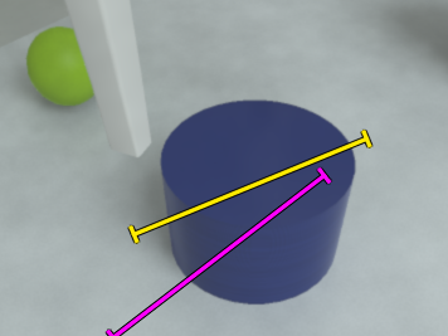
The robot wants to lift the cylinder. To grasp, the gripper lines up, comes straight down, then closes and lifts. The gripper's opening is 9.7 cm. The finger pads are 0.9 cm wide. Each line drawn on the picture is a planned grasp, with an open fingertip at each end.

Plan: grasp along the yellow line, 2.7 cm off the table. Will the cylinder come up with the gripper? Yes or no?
Yes
